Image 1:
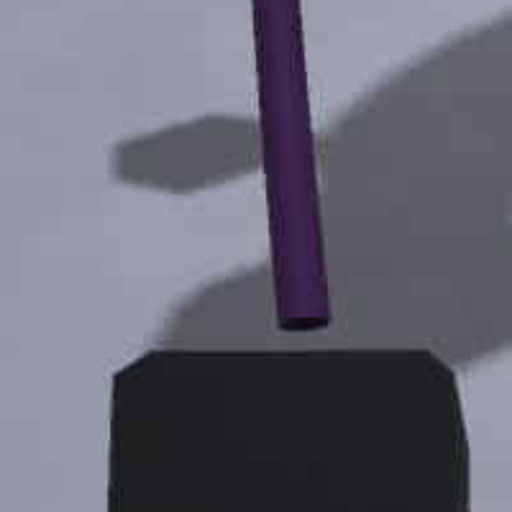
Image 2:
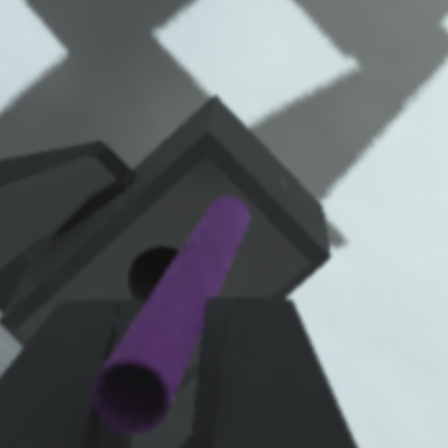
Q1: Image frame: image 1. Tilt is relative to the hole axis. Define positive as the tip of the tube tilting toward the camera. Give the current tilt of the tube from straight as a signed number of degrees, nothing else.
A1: 3

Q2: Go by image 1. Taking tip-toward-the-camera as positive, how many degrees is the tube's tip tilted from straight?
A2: 3 degrees

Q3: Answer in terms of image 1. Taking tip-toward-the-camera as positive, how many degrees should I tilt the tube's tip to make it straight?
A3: -3 degrees

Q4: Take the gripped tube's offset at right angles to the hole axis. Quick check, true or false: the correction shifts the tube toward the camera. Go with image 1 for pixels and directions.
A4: True

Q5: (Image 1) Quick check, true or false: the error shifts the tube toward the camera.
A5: False

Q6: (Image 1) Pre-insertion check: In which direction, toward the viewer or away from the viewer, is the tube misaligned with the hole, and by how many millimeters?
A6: Away from the viewer, 16.7 mm

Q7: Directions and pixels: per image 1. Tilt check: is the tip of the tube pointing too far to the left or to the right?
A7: right

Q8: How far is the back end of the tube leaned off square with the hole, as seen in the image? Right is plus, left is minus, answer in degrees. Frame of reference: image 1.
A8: -7°
